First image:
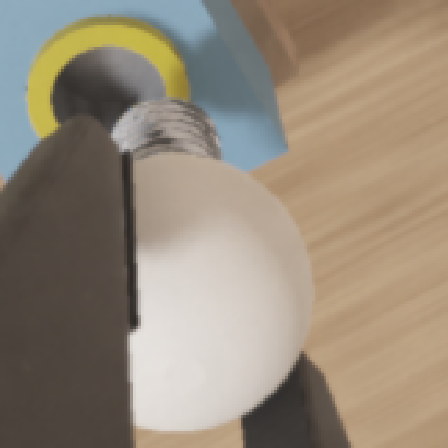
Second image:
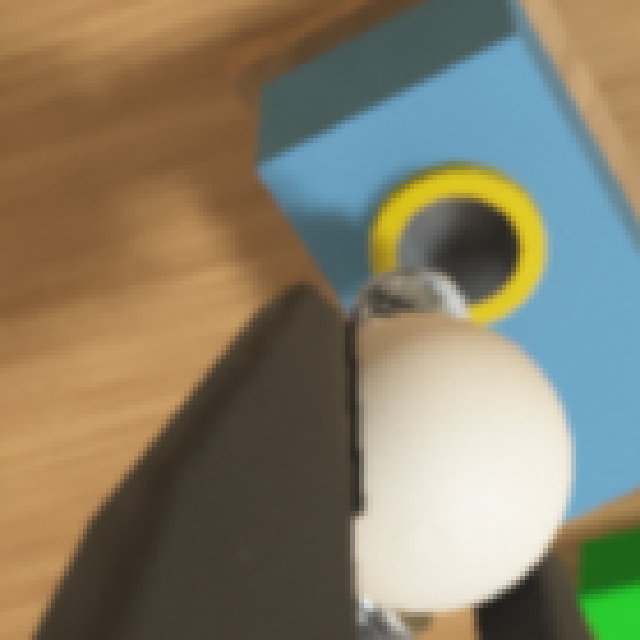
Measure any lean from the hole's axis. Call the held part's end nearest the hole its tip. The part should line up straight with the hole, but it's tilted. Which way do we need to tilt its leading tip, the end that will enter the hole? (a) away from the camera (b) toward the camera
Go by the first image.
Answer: a

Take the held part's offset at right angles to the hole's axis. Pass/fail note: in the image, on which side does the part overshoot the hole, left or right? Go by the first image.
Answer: Right

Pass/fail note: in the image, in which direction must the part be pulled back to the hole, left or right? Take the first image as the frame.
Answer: Left

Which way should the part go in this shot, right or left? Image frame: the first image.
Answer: It should go left.
